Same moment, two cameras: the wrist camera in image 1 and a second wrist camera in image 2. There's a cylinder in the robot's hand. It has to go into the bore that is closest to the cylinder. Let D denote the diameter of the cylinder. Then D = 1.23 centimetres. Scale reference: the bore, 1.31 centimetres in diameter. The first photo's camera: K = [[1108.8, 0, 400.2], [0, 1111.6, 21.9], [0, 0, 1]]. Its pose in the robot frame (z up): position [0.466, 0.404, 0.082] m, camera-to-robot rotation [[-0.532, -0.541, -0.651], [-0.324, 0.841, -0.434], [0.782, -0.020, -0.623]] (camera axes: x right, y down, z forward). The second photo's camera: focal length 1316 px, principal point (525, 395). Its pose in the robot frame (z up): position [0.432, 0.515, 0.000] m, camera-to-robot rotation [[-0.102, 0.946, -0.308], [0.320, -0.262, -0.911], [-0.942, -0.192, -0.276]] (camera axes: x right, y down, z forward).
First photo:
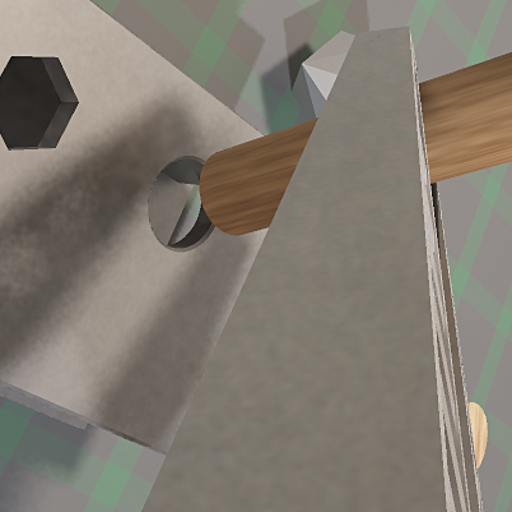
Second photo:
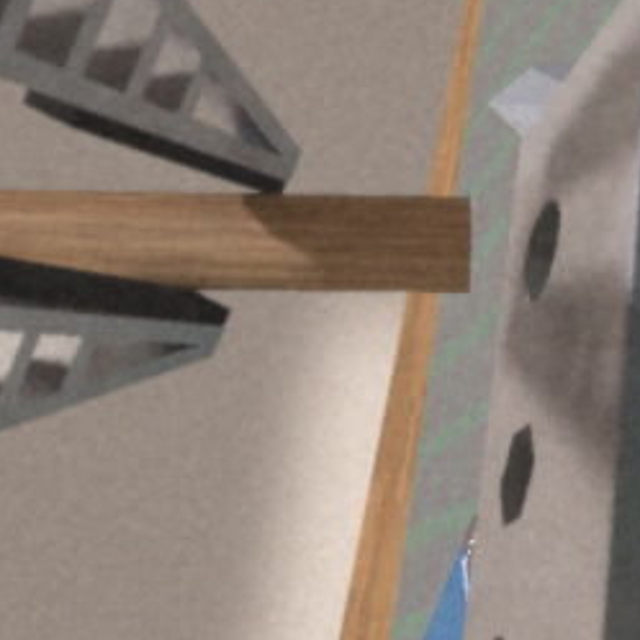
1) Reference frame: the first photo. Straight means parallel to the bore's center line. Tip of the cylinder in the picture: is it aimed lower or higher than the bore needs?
lower
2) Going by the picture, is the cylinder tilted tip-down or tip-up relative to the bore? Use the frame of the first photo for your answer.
tip-down
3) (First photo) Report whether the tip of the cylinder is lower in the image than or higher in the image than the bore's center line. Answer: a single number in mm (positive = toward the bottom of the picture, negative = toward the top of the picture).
-2.4
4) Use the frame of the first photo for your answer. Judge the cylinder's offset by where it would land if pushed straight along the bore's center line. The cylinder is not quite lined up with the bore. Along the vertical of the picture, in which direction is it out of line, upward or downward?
Upward
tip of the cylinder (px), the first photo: (232, 192)
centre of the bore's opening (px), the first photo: (186, 203)
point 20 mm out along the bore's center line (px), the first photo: (283, 215)
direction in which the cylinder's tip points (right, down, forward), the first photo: [-0.77, 0.29, 0.57]
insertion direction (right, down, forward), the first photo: [-0.78, 0.02, 0.62]
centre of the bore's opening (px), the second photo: (540, 250)
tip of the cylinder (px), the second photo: (469, 244)
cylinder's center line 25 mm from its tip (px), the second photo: (272, 242)
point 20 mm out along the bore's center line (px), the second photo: (390, 215)
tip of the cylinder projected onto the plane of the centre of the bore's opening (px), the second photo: (534, 260)
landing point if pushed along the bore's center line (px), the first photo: (191, 187)
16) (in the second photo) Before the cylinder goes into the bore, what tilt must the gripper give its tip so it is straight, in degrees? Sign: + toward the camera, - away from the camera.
-10°
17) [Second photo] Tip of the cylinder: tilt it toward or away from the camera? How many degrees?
Away, 10°
